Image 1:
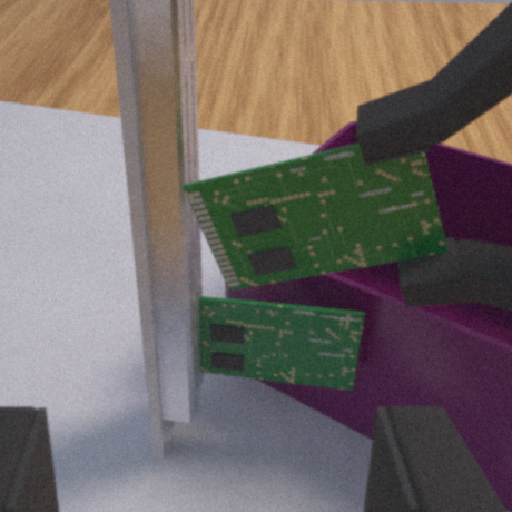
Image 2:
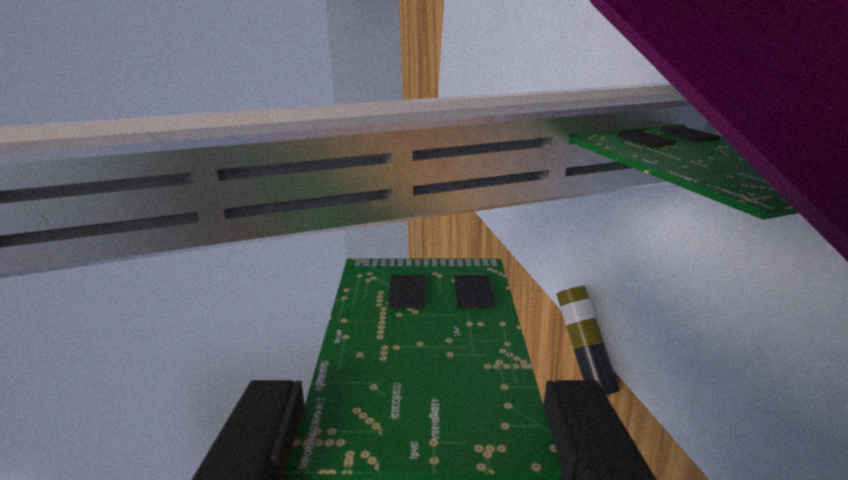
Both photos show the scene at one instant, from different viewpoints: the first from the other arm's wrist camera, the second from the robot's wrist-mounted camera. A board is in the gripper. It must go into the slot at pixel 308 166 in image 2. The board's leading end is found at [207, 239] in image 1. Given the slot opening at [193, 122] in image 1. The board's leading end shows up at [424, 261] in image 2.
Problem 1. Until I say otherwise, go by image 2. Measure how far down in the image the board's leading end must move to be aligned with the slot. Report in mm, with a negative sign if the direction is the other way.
-24
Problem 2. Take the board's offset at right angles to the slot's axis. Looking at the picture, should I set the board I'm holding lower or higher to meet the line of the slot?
higher
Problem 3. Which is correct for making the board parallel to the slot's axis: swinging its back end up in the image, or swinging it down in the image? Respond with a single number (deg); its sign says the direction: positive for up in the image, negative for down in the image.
1
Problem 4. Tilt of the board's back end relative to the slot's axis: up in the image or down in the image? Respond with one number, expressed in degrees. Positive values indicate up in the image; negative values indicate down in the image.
-1
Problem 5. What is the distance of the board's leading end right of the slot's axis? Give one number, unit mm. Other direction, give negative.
24
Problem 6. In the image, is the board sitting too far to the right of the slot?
Yes
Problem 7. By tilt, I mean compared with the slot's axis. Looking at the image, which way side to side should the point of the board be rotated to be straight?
Left
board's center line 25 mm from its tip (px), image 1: [291, 222]
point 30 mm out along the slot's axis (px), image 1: [297, 129]
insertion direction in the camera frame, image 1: [-0.99, -0.08, 0.14]
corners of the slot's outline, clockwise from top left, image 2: [216, 169], [391, 152], [391, 163], [218, 181]
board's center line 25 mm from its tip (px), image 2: [424, 319]
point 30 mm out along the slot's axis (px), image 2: [337, 213]
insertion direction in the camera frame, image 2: [-0.34, -0.39, 0.85]
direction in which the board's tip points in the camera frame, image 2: [0.00, -0.43, 0.90]
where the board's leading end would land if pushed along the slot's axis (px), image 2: [413, 248]
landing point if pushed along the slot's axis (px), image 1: [180, 237]
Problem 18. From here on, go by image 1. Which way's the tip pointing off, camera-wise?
Away from the camera.
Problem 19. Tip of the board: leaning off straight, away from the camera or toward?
Away
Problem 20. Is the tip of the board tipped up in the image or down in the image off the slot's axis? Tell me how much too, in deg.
17 degrees down
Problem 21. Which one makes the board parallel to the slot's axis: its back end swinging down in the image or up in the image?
down
